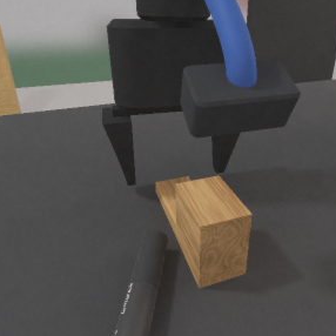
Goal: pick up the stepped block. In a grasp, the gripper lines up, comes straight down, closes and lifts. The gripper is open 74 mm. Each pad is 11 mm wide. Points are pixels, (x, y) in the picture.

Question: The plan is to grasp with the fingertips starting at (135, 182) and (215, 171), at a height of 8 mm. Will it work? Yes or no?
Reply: No
